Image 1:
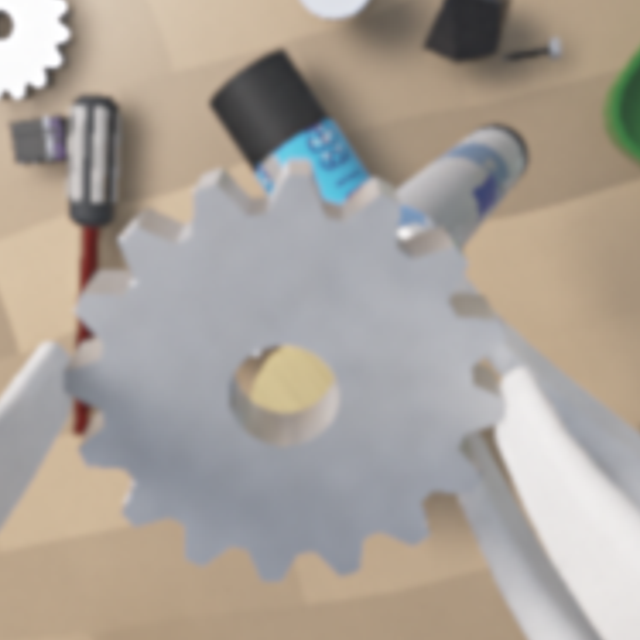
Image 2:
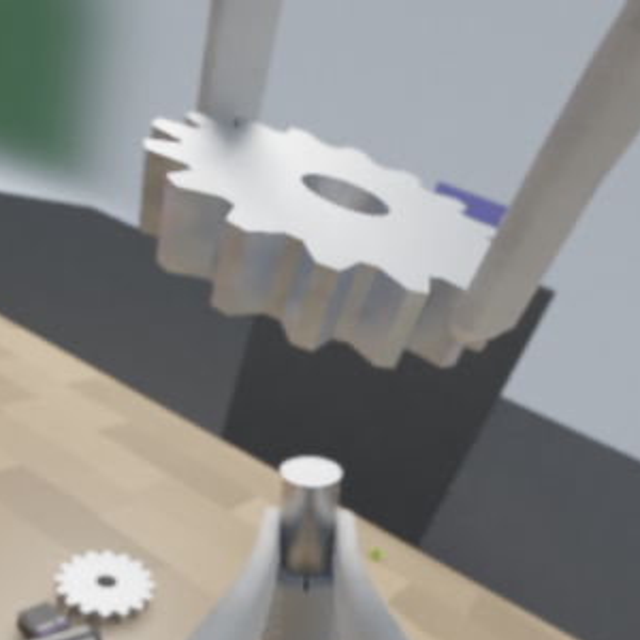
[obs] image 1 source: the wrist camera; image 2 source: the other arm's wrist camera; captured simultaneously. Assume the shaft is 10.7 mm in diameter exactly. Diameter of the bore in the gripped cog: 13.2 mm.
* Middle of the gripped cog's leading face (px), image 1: (285, 366)
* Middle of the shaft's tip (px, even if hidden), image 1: (361, 286)
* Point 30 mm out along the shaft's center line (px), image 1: (295, 350)
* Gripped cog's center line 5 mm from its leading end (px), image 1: (284, 381)
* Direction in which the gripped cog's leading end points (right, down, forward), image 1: [0.04, -0.37, 0.93]
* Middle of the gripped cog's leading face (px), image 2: (324, 262)
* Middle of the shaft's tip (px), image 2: (310, 471)
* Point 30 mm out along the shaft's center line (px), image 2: (320, 297)
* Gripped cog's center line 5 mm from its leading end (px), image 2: (335, 228)
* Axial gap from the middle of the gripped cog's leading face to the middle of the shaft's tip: 3.50 cm
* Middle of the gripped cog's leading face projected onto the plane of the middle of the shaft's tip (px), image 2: (312, 472)
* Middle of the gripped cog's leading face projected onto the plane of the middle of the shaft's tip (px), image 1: (364, 287)

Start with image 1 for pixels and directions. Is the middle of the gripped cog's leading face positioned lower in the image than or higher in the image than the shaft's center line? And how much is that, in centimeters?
0.02 cm lower

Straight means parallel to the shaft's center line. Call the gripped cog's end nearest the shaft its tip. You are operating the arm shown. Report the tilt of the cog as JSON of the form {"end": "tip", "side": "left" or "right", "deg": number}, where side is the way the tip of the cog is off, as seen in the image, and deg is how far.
{"end": "tip", "side": "left", "deg": 21}

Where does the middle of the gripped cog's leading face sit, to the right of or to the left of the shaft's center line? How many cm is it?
0.06 cm right
